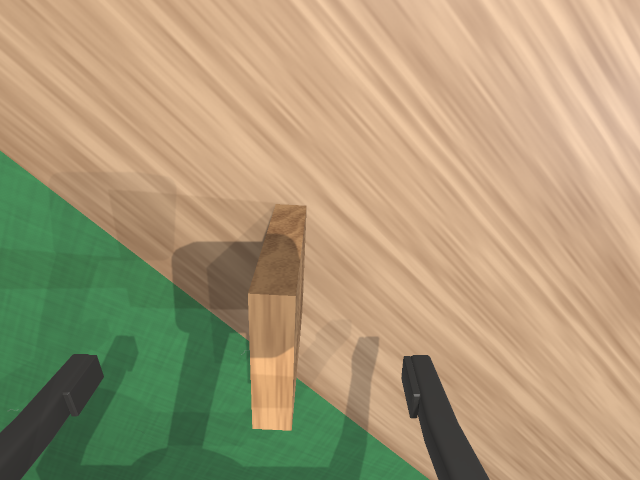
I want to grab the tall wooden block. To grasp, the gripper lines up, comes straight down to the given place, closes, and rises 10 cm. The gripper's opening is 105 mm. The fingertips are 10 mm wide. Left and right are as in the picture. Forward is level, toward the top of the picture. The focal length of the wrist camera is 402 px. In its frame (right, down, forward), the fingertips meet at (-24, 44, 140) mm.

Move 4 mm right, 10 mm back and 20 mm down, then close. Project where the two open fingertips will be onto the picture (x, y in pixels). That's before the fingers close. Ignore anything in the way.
(141, 347) and (401, 348)

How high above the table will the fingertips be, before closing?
34 mm

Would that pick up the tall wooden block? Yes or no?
Yes
